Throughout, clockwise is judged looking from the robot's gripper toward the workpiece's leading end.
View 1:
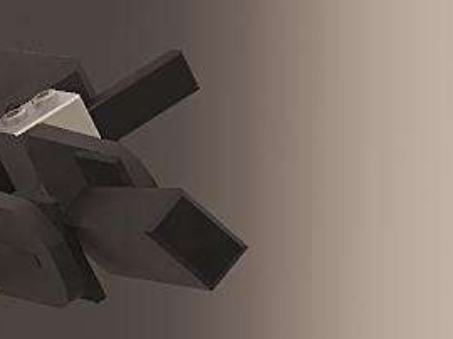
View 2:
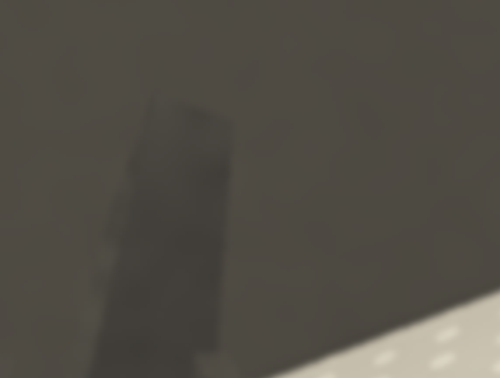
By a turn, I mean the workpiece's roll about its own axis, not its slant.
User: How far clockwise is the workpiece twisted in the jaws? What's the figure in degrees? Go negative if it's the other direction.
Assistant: 19
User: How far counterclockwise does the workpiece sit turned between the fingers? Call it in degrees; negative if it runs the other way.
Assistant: -19
